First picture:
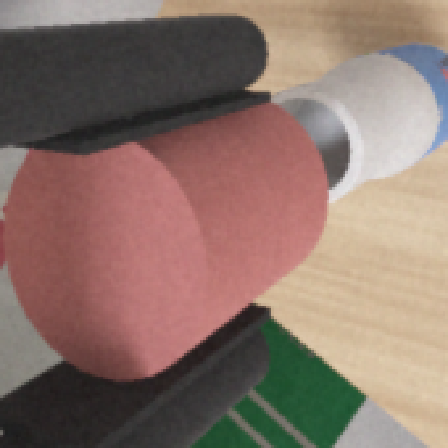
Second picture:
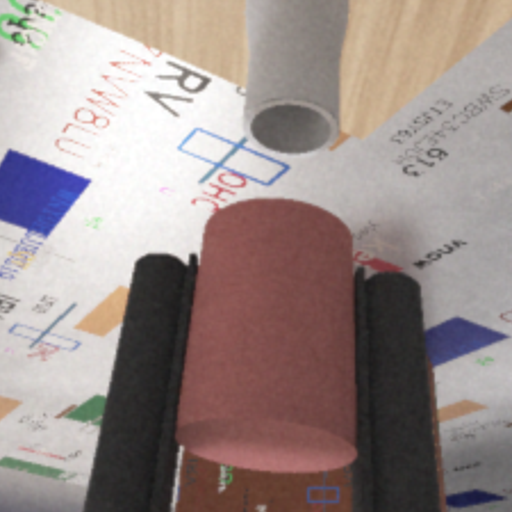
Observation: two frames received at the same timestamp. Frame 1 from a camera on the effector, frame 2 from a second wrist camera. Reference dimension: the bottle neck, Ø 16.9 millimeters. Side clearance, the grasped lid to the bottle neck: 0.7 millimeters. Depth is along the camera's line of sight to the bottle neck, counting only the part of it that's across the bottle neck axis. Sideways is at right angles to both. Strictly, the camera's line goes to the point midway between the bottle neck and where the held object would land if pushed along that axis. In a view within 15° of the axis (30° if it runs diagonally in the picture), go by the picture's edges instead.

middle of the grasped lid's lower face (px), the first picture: [239, 184]
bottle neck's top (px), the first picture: [303, 146]
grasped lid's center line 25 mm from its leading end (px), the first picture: [122, 241]
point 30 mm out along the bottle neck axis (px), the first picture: [199, 193]
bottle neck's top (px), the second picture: [290, 130]
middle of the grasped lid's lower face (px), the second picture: [277, 236]
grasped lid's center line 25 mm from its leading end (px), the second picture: [267, 412]
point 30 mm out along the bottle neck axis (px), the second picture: [281, 298]
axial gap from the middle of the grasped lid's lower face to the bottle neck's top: 20.3 mm
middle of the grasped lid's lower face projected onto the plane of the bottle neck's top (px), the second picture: [284, 130]
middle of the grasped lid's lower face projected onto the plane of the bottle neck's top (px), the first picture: [303, 154]
